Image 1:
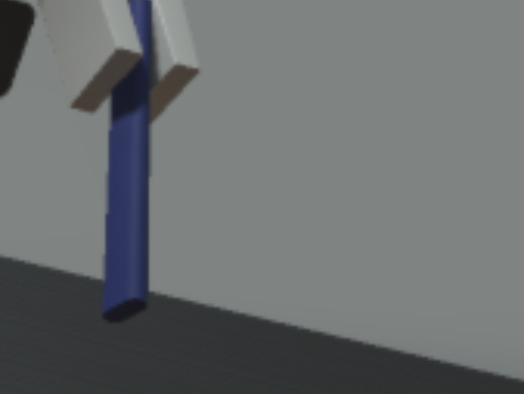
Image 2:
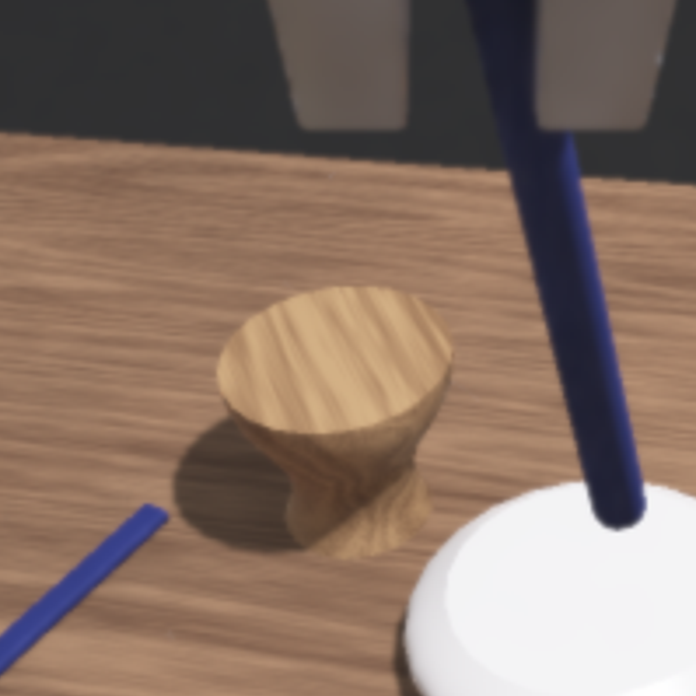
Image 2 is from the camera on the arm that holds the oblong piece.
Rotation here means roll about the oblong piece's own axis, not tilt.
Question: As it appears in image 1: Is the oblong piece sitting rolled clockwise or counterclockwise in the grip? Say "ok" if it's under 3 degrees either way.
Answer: Clockwise
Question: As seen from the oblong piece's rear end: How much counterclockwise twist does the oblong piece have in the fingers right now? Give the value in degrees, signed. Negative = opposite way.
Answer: +9
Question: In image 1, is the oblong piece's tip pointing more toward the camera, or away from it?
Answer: Toward
